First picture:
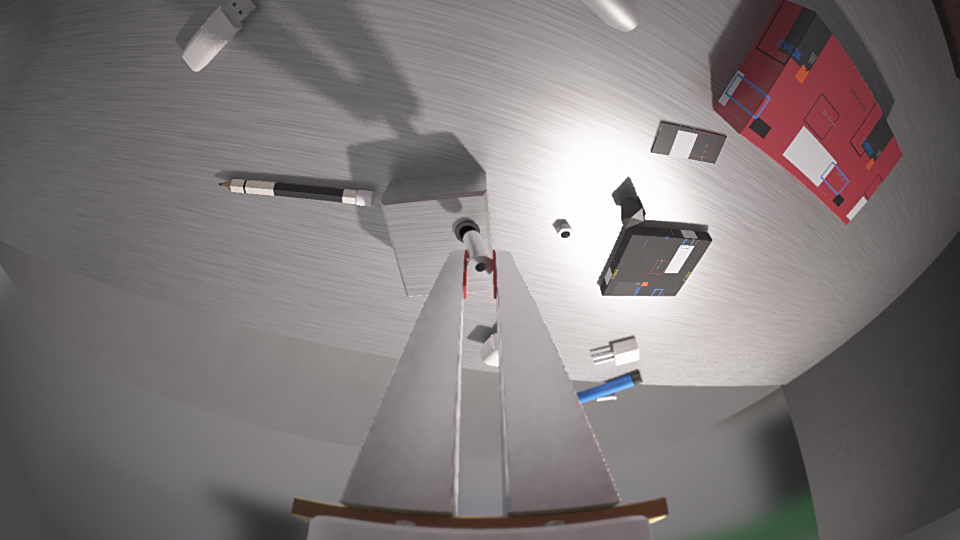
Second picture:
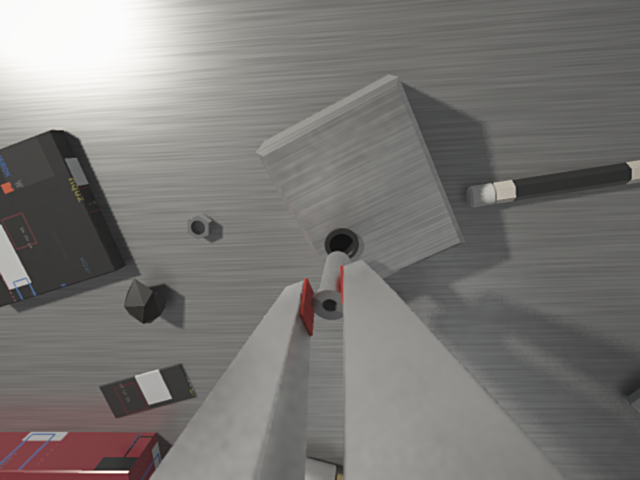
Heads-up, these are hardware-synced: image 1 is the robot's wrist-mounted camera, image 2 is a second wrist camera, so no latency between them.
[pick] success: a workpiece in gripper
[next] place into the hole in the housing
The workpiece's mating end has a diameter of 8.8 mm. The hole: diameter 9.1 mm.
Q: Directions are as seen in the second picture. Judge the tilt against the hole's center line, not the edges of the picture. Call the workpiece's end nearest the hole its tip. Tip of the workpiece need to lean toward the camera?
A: No
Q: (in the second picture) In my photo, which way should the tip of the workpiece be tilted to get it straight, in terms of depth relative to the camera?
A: Away from the camera
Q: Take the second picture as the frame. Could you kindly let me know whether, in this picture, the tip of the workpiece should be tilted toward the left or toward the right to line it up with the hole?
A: The tip should be tilted toward the left.
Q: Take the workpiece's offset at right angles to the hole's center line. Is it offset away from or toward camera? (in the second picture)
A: Away
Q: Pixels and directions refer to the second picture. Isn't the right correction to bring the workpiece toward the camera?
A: Yes
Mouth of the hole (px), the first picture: [467, 233]
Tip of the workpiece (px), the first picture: [472, 238]
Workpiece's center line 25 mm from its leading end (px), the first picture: [480, 267]
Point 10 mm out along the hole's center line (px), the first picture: [466, 244]
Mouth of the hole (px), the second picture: [341, 245]
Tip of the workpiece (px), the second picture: [338, 261]
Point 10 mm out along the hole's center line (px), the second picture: [342, 256]
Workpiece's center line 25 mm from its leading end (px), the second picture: [330, 305]
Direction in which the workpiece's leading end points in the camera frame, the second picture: [0.12, -0.52, 0.85]
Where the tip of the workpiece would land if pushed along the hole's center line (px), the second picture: [337, 252]
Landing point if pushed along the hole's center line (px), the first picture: [472, 229]
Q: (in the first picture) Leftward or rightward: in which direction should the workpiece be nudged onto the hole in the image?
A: Leftward
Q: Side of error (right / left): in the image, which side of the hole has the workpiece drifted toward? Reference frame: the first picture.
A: Right
